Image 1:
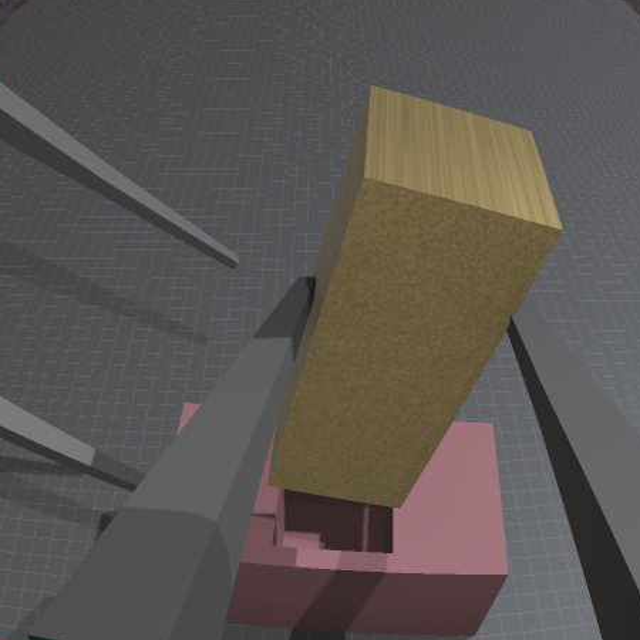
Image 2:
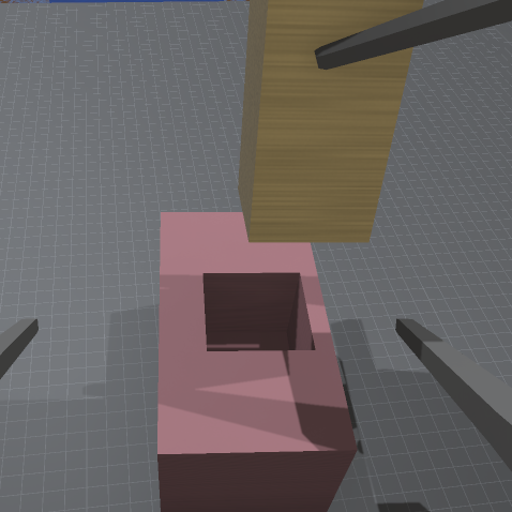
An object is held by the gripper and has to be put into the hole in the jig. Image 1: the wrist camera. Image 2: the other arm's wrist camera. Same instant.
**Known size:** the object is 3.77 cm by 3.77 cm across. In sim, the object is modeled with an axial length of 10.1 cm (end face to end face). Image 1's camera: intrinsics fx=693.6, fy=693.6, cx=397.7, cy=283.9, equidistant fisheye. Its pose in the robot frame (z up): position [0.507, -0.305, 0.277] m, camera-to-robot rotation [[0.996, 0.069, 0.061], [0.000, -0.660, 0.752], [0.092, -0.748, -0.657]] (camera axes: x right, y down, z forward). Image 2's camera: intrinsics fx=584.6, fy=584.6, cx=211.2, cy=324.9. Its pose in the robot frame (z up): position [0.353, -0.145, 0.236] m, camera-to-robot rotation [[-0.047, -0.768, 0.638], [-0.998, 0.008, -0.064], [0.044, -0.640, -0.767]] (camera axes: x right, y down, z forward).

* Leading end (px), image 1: (338, 443)
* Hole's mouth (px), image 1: (335, 499)
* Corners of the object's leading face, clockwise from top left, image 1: (282, 381), (399, 405), (400, 508), (267, 485)
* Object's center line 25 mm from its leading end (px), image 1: (360, 391)
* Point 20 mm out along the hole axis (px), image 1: (336, 468)
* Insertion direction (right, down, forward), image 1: [-0.09, 0.75, 0.66]
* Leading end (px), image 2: (298, 213)
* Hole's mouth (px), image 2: (256, 309)
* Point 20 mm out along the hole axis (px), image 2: (261, 274)
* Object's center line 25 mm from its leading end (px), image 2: (308, 140)
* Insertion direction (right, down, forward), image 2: [-0.04, 0.64, 0.77]
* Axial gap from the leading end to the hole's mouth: 48.2 mm
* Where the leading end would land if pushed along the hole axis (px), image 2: (279, 308)
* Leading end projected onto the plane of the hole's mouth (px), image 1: (335, 522)
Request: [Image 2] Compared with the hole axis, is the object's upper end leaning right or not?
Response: No
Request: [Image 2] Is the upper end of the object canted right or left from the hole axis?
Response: Left
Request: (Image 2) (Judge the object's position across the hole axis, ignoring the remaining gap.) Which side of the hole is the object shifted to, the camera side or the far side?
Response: The far side, 2.5 mm.
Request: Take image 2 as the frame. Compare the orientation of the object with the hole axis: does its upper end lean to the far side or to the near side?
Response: Far side
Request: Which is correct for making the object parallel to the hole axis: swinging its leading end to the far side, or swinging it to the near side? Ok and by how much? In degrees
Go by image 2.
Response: Far side, 11°
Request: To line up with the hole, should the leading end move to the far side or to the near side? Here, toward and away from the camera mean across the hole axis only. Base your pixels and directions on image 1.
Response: Far side
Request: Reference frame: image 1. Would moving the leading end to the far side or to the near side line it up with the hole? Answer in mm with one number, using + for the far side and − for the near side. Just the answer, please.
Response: 9.5
